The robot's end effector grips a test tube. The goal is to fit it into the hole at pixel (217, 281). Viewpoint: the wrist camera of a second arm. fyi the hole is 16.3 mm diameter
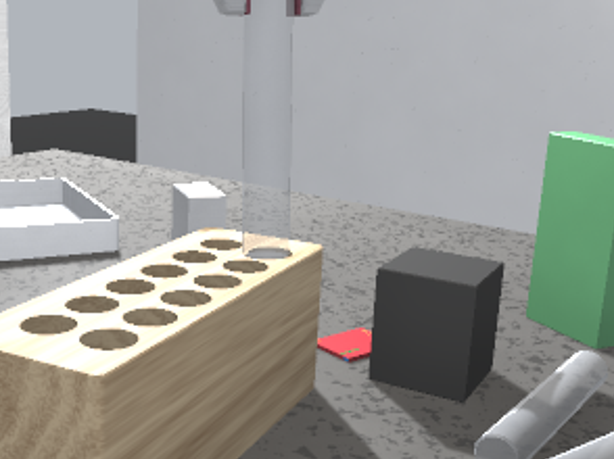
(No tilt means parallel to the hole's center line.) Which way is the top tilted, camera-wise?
Away from the camera.

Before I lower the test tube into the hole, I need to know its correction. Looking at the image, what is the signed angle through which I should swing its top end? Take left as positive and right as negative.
-2°

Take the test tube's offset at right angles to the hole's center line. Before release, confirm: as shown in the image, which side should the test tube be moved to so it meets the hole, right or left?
Left

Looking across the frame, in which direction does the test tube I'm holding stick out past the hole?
To the right.
